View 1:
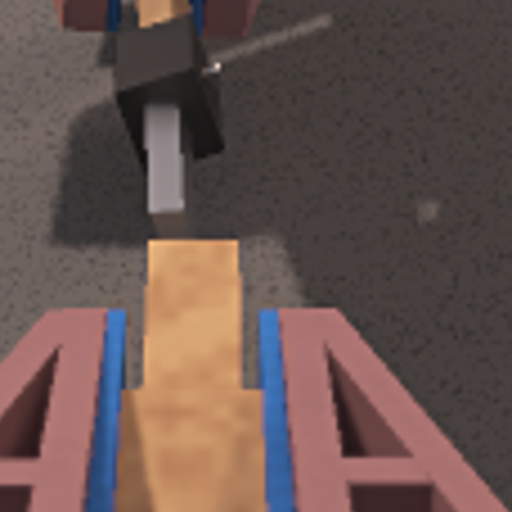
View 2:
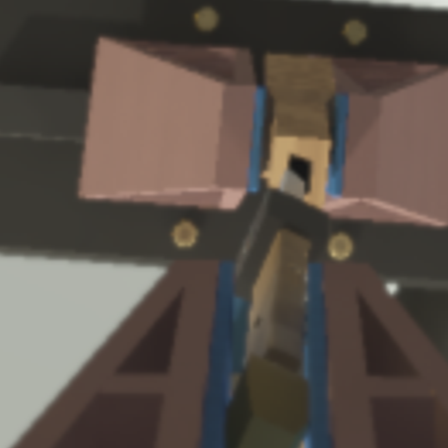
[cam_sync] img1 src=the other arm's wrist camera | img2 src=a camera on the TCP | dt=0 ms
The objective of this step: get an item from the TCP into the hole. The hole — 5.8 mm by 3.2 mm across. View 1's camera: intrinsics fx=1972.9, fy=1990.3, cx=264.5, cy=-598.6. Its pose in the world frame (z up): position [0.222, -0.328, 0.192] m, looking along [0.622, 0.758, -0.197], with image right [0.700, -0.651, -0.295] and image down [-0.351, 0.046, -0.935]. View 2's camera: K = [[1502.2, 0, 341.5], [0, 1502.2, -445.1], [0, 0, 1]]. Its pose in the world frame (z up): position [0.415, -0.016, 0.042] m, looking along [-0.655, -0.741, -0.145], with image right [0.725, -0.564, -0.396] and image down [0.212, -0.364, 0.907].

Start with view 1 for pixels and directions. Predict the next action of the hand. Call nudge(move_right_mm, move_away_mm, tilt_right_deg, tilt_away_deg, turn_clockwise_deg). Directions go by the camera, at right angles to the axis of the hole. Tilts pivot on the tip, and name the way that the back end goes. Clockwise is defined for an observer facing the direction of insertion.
nudge(1.7, -0.8, 3, 0, -19)
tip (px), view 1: [174, 232]
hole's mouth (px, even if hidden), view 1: [193, 292]
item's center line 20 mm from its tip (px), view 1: [168, 96]
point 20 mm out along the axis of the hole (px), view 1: [195, 143]
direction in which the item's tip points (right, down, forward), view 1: [0.07, 0.26, -0.96]
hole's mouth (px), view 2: [299, 176]
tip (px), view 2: [288, 191]
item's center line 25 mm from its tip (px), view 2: [281, 267]
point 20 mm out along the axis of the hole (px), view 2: [302, 231]
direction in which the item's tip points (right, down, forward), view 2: [0.00, 0.08, 1.00]
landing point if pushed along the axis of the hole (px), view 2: [287, 169]
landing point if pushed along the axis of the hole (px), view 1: [172, 300]
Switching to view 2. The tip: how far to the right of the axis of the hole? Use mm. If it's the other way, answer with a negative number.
-1.6
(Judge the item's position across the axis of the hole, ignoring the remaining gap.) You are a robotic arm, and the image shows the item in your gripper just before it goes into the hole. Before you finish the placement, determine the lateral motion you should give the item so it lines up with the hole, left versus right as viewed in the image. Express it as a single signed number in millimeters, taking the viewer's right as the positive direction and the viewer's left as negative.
+1.6 mm
